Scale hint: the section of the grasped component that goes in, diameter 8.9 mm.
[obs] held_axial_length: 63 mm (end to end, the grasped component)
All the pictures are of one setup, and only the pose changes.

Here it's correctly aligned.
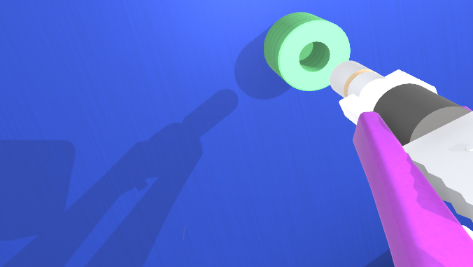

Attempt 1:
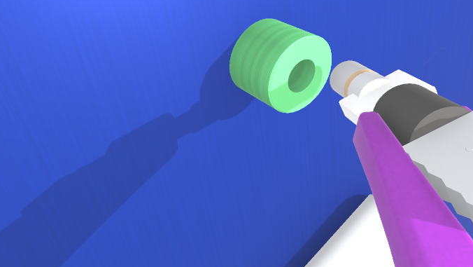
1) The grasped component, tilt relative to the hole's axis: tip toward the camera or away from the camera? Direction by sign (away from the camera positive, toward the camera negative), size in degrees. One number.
27

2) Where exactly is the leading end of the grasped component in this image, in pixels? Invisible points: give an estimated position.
[346, 77]

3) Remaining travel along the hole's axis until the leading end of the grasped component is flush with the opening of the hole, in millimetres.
6.6 mm

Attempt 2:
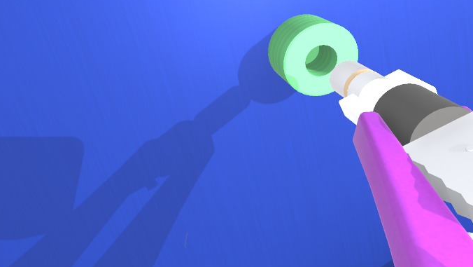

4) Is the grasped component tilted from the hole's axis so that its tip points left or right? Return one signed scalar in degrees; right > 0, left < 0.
0

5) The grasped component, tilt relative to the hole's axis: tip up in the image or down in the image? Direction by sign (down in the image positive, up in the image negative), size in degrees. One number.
0

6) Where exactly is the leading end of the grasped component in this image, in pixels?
[346, 76]

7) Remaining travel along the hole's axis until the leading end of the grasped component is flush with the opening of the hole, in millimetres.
17.1 mm

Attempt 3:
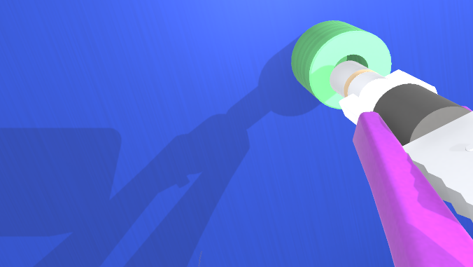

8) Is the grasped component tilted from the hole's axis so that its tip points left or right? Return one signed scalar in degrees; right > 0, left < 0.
-1

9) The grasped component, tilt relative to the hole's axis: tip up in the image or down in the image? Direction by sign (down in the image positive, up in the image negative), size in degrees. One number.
0

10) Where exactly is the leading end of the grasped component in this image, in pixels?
[346, 77]

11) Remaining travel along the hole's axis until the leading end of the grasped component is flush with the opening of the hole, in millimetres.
4.7 mm

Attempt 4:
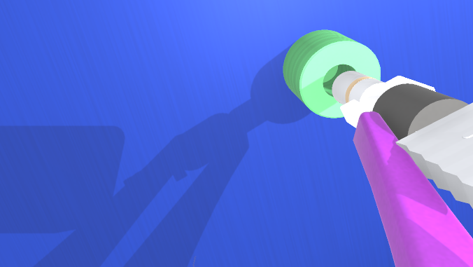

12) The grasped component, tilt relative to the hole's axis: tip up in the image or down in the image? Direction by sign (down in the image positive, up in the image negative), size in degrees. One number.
5

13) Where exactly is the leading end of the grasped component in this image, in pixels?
[348, 87]

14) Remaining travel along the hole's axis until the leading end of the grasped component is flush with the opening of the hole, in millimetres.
5.4 mm

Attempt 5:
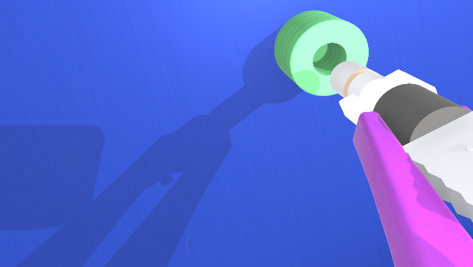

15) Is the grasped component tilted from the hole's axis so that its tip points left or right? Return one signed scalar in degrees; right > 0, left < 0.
-1

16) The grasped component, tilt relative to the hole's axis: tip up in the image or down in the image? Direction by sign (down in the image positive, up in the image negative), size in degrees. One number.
1

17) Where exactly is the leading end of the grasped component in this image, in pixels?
[346, 77]

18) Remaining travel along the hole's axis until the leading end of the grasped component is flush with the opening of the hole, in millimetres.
11.2 mm
